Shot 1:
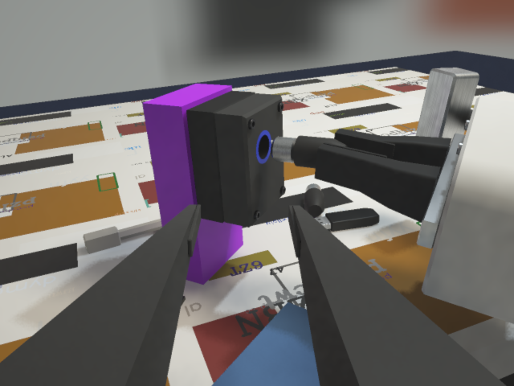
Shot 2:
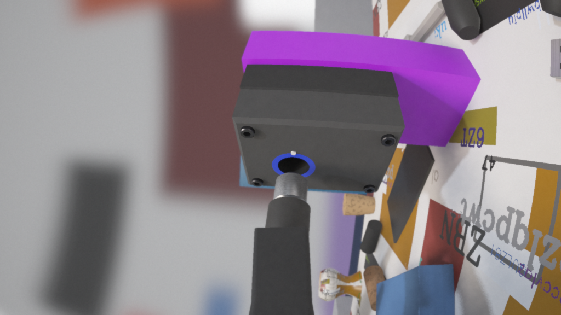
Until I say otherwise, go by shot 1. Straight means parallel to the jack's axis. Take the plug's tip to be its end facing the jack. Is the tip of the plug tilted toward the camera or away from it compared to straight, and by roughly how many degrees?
Toward the camera, 3°
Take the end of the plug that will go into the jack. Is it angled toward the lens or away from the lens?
Toward the lens
